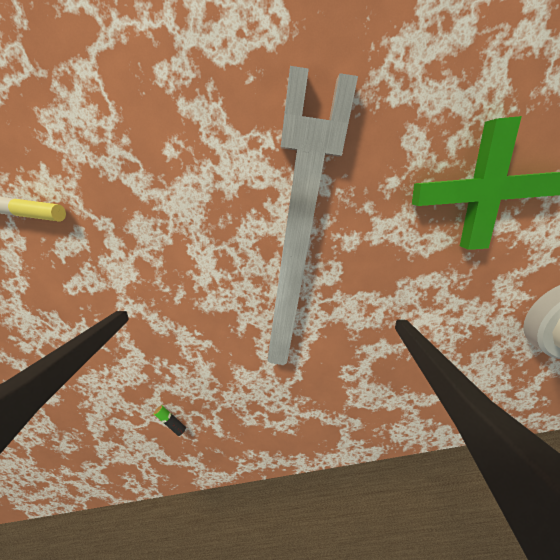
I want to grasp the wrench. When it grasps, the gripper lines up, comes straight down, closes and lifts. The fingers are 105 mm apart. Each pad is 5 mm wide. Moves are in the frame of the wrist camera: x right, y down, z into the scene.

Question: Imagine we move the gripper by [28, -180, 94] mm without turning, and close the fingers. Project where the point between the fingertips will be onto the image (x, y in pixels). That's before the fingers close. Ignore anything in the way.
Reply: [306, 66]

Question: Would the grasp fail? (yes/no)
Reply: yes

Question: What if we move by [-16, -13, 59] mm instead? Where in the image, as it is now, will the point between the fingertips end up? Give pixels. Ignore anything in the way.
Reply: [242, 284]

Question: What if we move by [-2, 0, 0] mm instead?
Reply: [254, 319]
